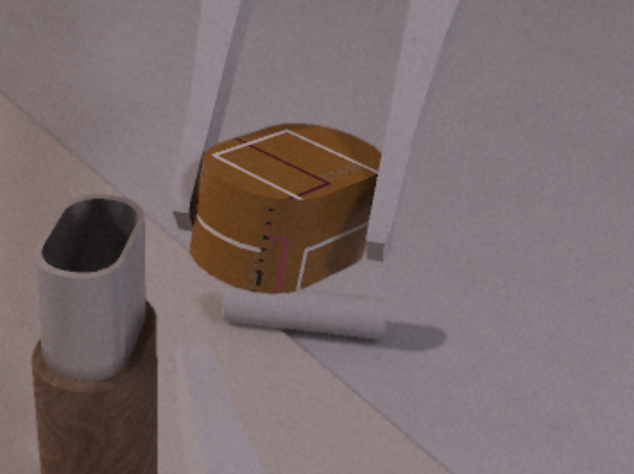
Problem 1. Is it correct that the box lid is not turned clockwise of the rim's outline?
No

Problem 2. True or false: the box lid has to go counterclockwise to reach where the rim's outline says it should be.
True.

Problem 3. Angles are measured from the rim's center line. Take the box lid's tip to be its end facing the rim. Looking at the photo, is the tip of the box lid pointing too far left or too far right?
It's pointing too far left.

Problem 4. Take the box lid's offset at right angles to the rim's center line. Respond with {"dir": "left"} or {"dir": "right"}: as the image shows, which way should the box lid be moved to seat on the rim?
{"dir": "left"}

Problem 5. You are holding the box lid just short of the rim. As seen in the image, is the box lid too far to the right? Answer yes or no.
Yes

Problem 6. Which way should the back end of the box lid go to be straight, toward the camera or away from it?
Toward the camera, by 5°.

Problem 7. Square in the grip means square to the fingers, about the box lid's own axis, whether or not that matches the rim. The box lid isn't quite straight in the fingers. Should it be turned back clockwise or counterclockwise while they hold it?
It should be turned back counterclockwise, 28 degrees.

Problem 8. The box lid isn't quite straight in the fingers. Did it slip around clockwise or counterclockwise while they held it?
It slipped around clockwise, 28 degrees.

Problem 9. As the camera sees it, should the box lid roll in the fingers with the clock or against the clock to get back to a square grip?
against the clock

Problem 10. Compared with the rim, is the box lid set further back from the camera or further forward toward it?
Further forward
